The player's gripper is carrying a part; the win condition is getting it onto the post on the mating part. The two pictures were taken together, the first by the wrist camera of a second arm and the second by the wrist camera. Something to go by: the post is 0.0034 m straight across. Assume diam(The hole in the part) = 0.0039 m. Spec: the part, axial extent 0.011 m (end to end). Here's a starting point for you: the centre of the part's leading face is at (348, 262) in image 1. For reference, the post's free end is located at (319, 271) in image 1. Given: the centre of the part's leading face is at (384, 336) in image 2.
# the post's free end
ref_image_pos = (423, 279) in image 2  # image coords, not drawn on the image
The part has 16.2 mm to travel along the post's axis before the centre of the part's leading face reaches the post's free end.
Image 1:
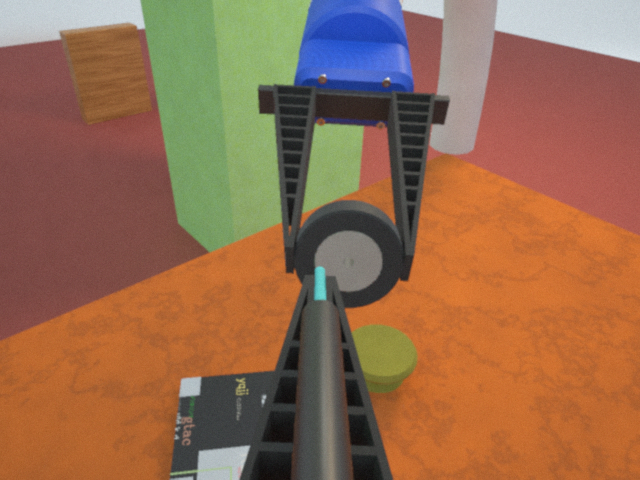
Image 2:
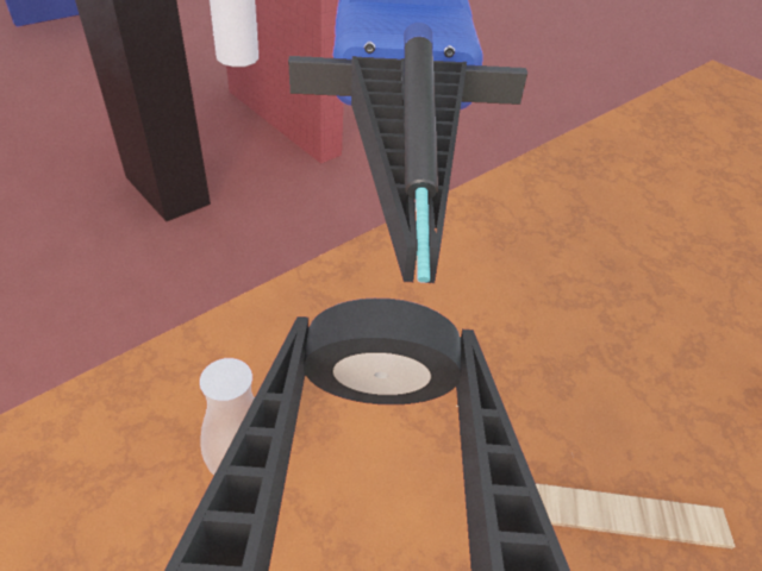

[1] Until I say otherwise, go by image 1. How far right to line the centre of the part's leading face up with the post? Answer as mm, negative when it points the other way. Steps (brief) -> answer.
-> Leading end at (348, 262), post at (319, 271)
Gap along the axis ≈ 16.2 mm
Pushed straight on, it lands at (351, 280)
Its miss has a component of 30.6 px right
Scale that way ≈ 3.03 px/mm
Offset = 30.6 / 3.03 = 10.1 mm
=> -10.1
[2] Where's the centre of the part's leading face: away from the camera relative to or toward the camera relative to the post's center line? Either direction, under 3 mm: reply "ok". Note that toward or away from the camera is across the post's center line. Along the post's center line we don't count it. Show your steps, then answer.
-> Image 1: leading end at (348, 262), post at (319, 271)
Image 2: leading end at (384, 336), post at (423, 279)
Let g be the gap along the axis, d the offset away from image 1's camera, and s the offset to the right in image 1
s ≈ 10.1 mm
In image 1 it looks 3.2 mm out along the axis: 0.39 g - 0.92 d + 0.08 s = 3.2
In image 2 it looks 14.9 mm out along the axis: 0.88 g + 0.46 d - 0.13 s = 14.9
Solving: g = 16.2 mm, d = 4.3 mm
=> Away
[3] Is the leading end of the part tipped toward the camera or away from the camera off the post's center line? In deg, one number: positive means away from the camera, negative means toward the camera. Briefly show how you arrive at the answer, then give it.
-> Leading end at (348, 262)
10 mm back along its center line: (348, 250)
If it were straight, that would be at (346, 252)
The difference has a component of 2.1 px toward the camera
At about 2.45 px/mm, that's 2.1 / 2.45 = 0.9 mm
Its tail end leans asin(0.9 / 10) = 5° that way, so its leading end points away from the camera
=> +5
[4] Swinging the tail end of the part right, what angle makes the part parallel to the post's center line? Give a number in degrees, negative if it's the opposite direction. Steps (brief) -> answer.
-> Leading end at (348, 262)
10 mm back along its center line: (348, 250)
If it were straight, that would be at (346, 252)
The difference has a component of 1.6 px right
At about 2.62 px/mm, that's 1.6 / 2.62 = 0.6 mm
Its tail end leans asin(0.6 / 10) = 3° that way, so its leading end points left
=> -3
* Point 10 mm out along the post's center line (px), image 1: (319, 260)
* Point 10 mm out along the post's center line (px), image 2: (424, 312)
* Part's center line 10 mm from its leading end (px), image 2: (382, 370)
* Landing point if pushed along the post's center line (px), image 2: (384, 282)
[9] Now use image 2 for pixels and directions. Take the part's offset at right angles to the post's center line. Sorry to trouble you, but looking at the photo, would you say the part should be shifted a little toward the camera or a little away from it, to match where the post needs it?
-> toward
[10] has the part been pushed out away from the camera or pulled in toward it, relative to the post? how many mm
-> pushed out away from the camera, 1.8 mm
